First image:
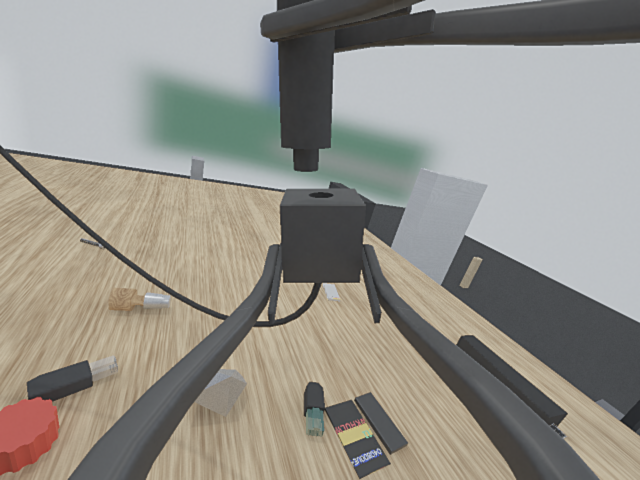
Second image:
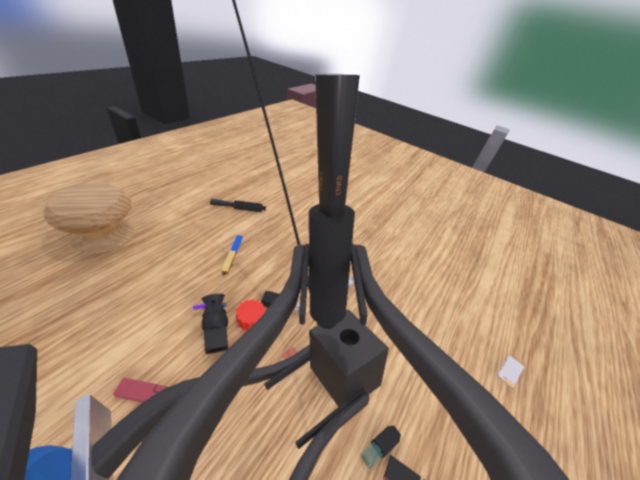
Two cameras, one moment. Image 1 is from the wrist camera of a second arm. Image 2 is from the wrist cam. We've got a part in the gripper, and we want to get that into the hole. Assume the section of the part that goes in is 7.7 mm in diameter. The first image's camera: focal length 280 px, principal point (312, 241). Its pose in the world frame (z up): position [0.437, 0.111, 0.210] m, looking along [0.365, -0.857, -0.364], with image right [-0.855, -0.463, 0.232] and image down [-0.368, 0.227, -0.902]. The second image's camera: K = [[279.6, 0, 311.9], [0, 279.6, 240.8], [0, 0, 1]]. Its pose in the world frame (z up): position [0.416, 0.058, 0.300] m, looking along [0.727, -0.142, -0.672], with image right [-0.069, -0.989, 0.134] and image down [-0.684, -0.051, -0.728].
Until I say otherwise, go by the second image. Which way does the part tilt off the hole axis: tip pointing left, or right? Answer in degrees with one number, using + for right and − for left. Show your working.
Tip at (327, 322)
50 mm back along its center line: (331, 214)
If it were straight, that would be at (330, 213)
The difference has a component of 1.2 px right
At about 3.12 px/mm, that's 1.2 / 3.12 = 0.4 mm
Its rear end leans asin(0.4 / 50) = 0° that way
So: 0
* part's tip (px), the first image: (305, 170)
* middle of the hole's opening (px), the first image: (321, 195)
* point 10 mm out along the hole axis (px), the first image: (321, 165)
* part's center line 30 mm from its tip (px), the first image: (306, 53)
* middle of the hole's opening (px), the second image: (349, 336)
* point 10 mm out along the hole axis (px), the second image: (351, 320)
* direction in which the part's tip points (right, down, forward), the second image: [0.00, 0.84, 0.54]
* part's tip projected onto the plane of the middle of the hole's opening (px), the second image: (326, 337)
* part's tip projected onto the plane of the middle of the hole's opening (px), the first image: (306, 201)
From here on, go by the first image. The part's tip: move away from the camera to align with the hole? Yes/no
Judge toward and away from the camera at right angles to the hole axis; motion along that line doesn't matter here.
yes
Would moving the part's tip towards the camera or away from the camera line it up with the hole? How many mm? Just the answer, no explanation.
away, 8.6 mm
